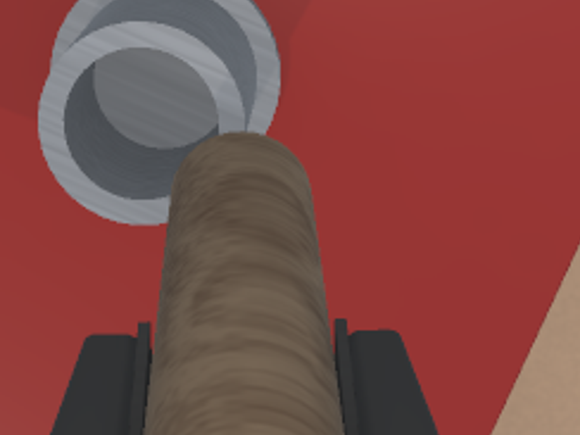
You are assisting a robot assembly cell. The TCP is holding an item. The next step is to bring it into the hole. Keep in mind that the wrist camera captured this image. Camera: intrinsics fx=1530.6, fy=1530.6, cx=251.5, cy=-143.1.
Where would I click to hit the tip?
(241, 199)

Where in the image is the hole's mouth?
(141, 124)

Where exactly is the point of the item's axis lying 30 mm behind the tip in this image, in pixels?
(243, 396)

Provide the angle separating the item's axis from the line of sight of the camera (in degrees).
21.3°

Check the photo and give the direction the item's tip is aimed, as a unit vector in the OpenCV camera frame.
[-0.01, -0.15, 0.99]

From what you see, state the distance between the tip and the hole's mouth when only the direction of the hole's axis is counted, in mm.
4 mm

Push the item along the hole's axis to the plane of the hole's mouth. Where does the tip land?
(244, 184)

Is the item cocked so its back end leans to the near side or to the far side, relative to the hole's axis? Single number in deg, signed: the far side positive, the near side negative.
1.2

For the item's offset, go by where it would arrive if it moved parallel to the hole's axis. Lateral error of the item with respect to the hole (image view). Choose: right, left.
Right

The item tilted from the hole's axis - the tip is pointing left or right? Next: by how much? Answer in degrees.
Left, 5.1°

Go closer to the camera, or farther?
Closer.

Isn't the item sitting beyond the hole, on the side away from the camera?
Yes
